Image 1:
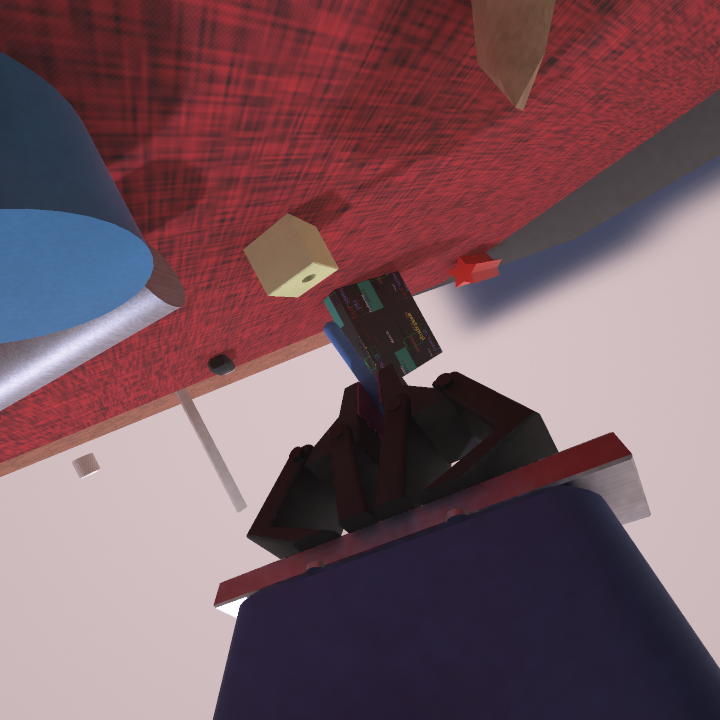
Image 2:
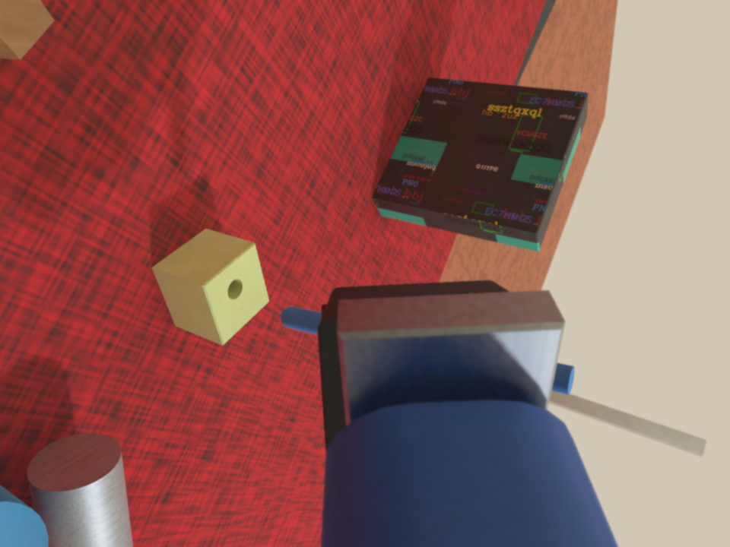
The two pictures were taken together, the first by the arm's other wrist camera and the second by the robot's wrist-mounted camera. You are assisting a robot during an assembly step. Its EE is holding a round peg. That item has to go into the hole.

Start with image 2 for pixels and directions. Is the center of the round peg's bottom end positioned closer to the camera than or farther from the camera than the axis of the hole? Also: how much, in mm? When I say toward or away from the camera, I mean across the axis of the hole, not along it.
0 mm
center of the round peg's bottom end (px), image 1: (327, 322)
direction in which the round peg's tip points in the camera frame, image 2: [-0.85, -0.14, 0.50]
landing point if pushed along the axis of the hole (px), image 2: (231, 297)
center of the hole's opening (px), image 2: (235, 289)
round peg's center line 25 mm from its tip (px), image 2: (366, 334)

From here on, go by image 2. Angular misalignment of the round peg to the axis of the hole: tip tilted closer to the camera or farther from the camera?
farther

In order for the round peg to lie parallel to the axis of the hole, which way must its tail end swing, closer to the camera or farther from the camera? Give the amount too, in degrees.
5 degrees farther

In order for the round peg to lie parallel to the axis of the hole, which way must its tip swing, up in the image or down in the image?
up

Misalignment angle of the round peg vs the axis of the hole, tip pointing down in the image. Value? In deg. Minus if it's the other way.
6
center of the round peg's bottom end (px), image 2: (283, 315)
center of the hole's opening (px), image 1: (309, 278)
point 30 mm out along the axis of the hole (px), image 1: (348, 350)
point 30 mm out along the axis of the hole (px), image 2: (326, 320)

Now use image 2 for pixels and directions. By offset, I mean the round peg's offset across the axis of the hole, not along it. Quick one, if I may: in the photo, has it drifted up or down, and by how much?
Down, 2 mm

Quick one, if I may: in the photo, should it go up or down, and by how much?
Up, 2 mm
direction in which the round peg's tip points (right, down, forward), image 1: [-0.58, -0.81, 0.06]
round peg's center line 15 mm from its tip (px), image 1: (351, 356)
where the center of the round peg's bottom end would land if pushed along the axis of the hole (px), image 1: (303, 279)
